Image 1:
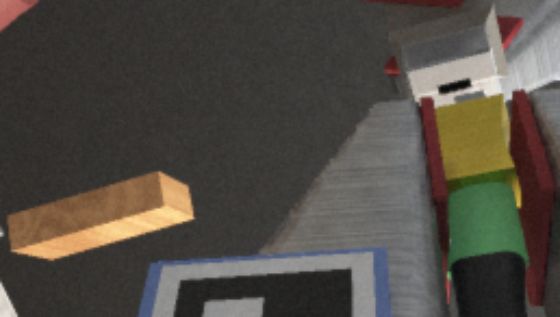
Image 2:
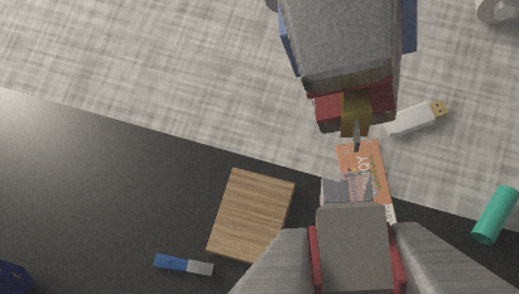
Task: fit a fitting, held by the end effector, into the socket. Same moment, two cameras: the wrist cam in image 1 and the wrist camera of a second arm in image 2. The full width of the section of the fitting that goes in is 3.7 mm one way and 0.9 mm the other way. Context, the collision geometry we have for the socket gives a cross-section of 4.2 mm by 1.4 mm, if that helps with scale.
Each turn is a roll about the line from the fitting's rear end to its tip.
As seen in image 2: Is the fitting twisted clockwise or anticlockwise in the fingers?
clockwise
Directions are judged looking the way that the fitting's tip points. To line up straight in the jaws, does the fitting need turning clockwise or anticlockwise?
clockwise
